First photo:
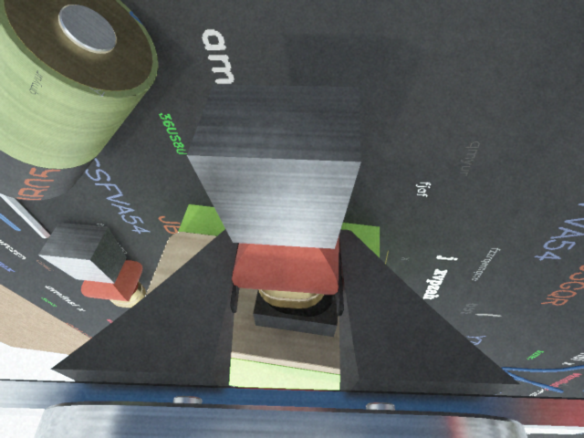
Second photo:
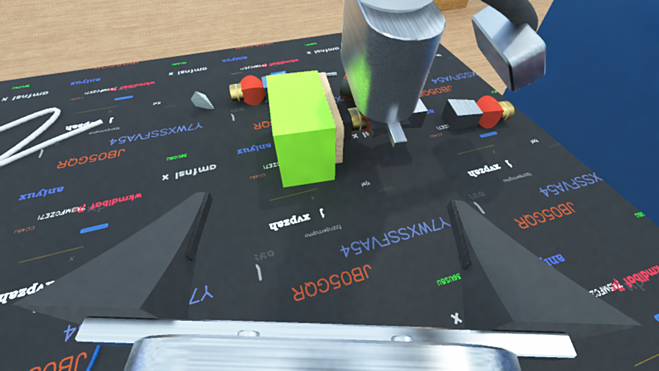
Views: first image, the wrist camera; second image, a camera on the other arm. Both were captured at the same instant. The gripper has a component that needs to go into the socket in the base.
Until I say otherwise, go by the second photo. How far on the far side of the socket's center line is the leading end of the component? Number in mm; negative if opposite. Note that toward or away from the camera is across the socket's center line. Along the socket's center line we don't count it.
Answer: +1.8

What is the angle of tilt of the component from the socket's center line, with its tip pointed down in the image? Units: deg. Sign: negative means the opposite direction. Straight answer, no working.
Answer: +1

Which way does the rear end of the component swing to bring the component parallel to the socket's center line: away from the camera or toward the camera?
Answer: toward

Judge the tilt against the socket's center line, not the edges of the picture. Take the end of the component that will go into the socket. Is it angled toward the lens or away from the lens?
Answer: Toward the lens

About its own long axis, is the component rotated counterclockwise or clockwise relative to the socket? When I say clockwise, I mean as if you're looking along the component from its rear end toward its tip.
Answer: counterclockwise

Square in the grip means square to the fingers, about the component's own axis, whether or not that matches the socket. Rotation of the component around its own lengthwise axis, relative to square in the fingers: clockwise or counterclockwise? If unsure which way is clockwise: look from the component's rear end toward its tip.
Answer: clockwise

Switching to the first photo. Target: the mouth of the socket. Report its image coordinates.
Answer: [298, 288]

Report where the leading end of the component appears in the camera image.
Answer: [292, 284]

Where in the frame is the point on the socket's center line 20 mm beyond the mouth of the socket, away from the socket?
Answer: [300, 258]

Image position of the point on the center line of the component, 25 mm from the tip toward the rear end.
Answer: [288, 243]

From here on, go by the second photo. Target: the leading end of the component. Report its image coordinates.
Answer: [349, 120]

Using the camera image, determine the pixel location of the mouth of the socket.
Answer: [348, 121]

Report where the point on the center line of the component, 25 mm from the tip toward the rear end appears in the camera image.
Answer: [376, 115]

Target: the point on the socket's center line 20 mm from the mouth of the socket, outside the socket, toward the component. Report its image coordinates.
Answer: [370, 119]

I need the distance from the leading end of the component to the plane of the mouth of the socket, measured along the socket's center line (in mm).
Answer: 1.8

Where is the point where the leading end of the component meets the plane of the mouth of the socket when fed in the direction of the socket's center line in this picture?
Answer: [347, 120]

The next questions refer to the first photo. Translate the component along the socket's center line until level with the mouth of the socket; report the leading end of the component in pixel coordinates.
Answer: [292, 287]

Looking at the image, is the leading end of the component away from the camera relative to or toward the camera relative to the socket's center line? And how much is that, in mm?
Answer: 0.4 mm away

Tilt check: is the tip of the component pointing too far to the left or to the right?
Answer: right

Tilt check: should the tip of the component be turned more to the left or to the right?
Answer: left
